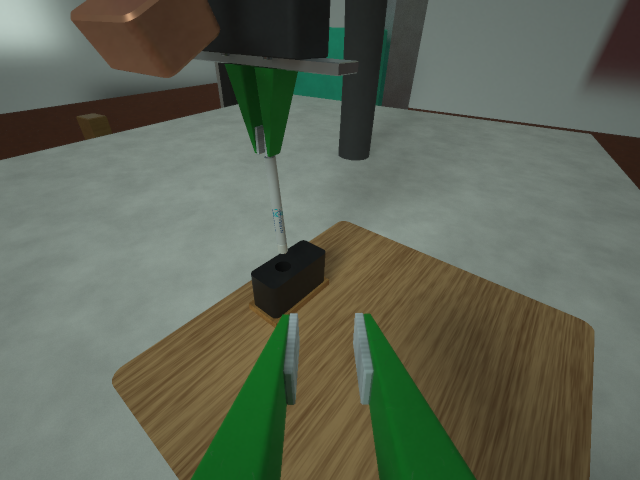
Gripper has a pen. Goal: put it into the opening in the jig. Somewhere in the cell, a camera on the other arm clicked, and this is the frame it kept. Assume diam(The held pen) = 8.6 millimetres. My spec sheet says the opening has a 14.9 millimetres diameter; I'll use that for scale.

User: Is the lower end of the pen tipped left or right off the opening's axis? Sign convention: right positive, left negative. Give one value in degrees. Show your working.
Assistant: Lower end at (283, 251)
50 mm back along its center line: (276, 203)
If it were straight, that would be at (281, 203)
The difference has a component of 4.7 px left
At about 1.23 px/mm, that's 4.7 / 1.23 = 3.8 mm
Its rear end leans asin(3.8 / 50) = 4° that way, so its lower end points right
=> 4
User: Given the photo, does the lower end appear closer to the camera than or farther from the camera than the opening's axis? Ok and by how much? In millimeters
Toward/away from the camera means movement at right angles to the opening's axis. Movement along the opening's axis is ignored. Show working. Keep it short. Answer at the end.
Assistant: Lower end at (283, 251), opening at (283, 266)
Gap along the axis ≈ 12.2 mm
Pushed straight in, it lands at (283, 262)
Its miss has a component of 4.1 px farther from the camera
Scale that way ≈ 0.69 px/mm
Offset = 4.1 / 0.69 = 5.9 mm
=> 5.9 mm farther
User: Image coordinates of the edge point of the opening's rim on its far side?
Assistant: (282, 261)
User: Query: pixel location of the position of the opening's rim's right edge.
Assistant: (291, 266)
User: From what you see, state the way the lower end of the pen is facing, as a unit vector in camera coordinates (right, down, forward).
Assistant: [0.04, 0.82, 0.57]
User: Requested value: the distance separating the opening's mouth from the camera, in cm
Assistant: 27.8 cm
